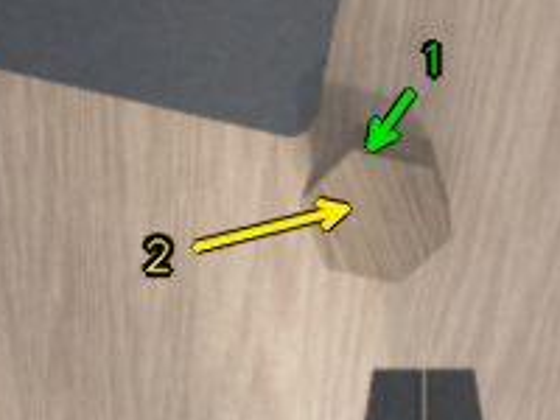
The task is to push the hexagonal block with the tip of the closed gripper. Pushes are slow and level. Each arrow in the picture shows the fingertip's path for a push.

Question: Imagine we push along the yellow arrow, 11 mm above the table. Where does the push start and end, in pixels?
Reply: From (197, 246) to (344, 209)

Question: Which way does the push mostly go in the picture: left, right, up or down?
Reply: right

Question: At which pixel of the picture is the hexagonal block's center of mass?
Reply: (378, 203)

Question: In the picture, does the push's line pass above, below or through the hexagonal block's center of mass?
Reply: Through it

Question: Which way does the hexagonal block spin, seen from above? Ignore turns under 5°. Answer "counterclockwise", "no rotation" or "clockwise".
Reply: no rotation
